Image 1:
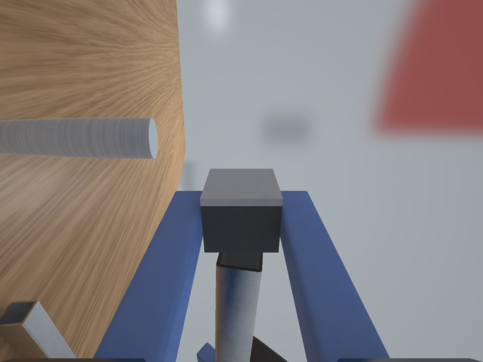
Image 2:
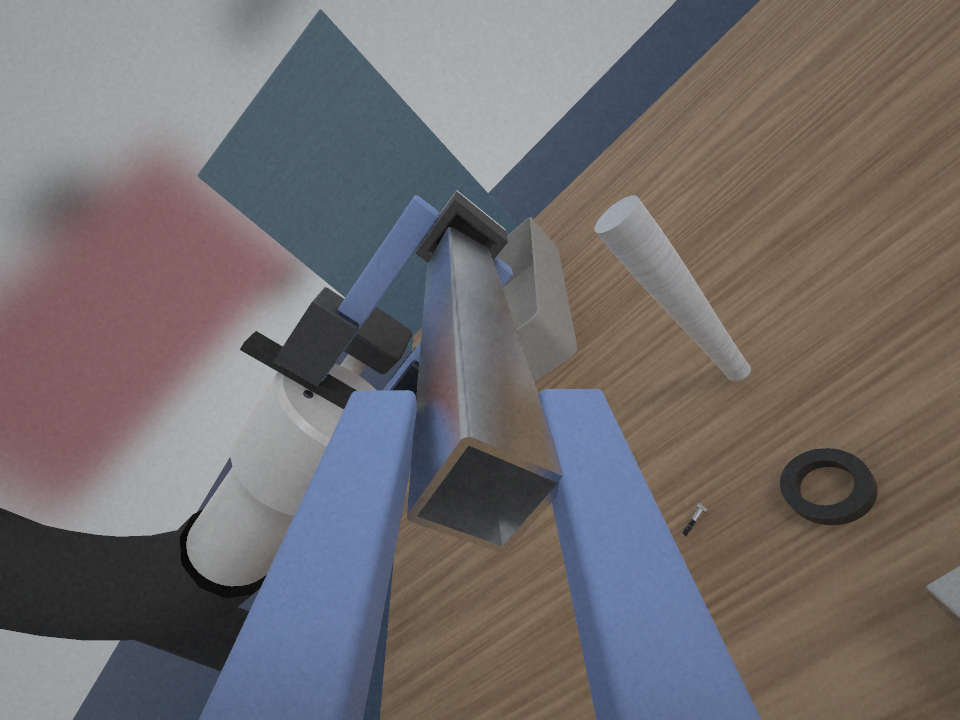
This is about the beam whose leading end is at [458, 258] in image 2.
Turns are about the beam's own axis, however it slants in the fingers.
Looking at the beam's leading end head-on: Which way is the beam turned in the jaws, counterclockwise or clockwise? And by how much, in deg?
31° counterclockwise
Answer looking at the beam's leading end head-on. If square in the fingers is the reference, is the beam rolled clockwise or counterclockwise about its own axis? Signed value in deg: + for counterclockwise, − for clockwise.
31
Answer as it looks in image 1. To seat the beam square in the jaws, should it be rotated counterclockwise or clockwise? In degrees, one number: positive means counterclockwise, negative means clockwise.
-31
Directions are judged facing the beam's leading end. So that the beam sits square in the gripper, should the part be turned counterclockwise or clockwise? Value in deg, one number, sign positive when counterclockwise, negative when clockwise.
-31
